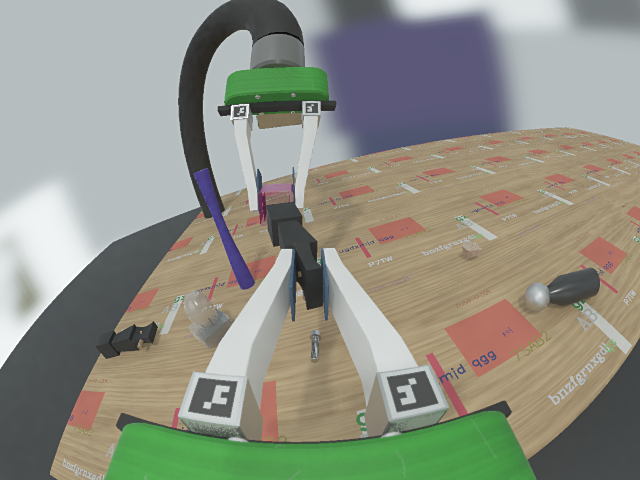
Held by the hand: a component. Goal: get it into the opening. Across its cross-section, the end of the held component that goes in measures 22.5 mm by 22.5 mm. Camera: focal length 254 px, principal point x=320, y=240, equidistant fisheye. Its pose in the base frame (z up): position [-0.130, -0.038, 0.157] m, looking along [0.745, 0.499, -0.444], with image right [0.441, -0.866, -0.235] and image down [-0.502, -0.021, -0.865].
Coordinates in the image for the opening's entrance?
x=276, y=209
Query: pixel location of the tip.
x=280, y=215
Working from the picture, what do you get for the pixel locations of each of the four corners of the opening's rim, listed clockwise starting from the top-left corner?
x=262, y=197, x=288, y=196, x=289, y=220, x=264, y=222
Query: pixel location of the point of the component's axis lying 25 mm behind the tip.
x=287, y=230
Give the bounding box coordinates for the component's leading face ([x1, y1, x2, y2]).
[266, 201, 293, 228]
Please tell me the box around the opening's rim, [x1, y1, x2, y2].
[262, 196, 289, 222]
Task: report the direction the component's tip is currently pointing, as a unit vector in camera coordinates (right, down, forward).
[-0.33, -0.52, 0.79]
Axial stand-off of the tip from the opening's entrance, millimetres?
Unclear at this size: probably 5 to 28 mm. A closer look would help.
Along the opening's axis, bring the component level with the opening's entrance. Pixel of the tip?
x=280, y=209
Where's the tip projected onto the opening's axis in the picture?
x=275, y=214
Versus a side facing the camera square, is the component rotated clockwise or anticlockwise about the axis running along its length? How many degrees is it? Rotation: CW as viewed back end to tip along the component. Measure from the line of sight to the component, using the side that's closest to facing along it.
19.2 degrees clockwise
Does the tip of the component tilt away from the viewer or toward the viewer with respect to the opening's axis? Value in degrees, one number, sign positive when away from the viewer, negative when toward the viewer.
-4.8
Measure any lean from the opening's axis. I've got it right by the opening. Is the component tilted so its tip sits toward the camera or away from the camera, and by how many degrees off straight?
Tip toward the camera, 4.8°
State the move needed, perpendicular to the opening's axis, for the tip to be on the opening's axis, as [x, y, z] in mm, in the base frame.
[-1.9, 2.9, 1.5]
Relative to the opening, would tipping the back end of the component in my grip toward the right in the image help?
No
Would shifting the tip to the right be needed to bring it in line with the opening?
No
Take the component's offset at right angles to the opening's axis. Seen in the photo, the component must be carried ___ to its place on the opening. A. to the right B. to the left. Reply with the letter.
B
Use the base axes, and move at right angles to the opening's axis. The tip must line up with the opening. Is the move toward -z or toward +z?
+z
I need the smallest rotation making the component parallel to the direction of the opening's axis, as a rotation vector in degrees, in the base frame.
[-6, 9, -11]
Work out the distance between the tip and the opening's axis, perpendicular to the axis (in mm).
3.8
